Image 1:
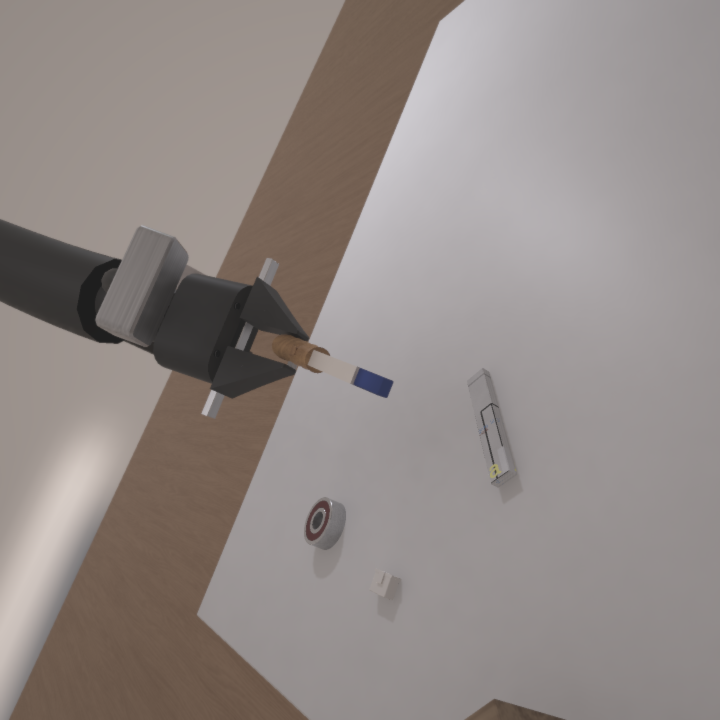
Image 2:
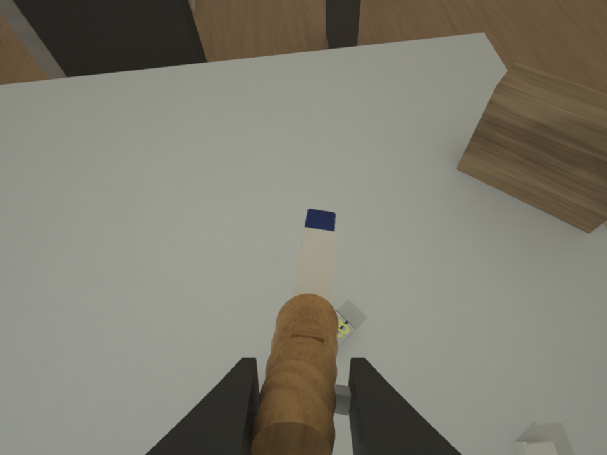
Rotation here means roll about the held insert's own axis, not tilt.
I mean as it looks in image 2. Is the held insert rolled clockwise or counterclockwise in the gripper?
Clockwise
